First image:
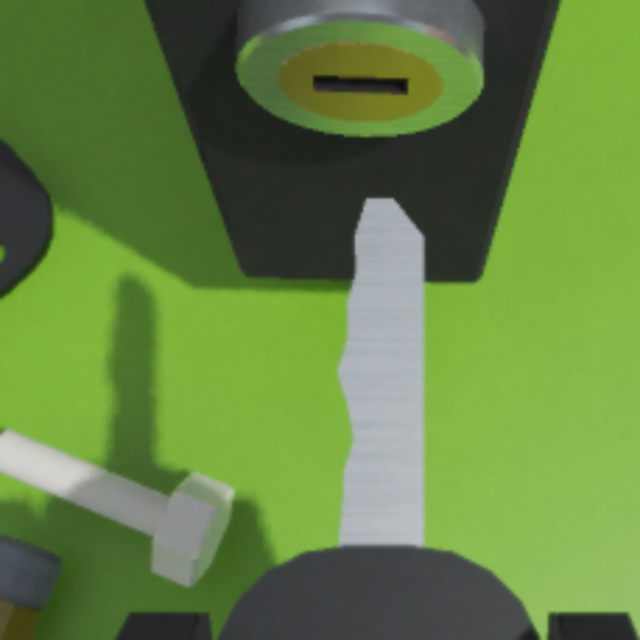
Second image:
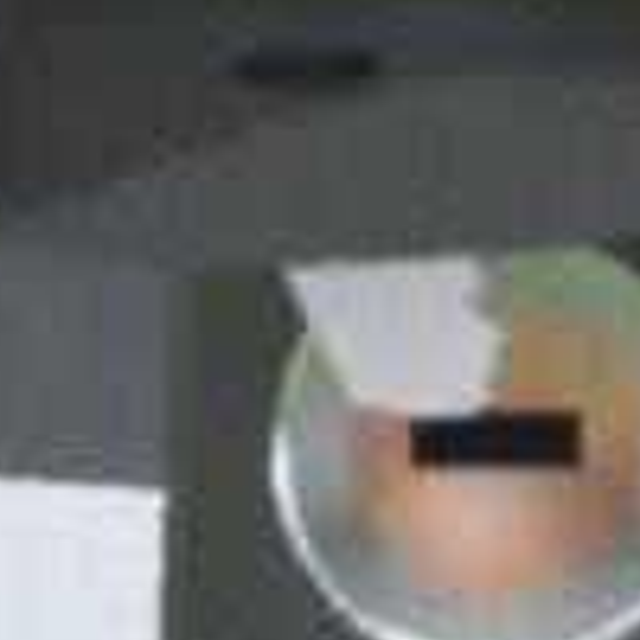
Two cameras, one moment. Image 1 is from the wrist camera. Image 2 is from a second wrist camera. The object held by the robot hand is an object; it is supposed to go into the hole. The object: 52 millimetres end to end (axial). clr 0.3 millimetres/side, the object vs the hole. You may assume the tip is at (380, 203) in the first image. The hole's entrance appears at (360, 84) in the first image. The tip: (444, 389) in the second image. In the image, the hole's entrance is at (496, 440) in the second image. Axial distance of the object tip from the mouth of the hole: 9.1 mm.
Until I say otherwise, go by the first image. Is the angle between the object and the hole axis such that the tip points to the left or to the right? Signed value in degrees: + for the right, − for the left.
-1

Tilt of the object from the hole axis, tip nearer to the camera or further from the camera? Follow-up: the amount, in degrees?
1° nearer
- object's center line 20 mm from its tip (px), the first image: (380, 459)
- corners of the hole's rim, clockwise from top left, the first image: (312, 74), (408, 78), (407, 94), (314, 90)
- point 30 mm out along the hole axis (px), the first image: (355, 469)
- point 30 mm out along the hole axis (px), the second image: (454, 283)
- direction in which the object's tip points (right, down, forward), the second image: [0.06, 0.35, 0.93]
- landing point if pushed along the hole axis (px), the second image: (458, 429)
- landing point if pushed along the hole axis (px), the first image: (382, 88)

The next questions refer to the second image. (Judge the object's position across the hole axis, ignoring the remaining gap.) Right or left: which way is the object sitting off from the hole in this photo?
left

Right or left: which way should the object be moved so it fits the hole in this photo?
right
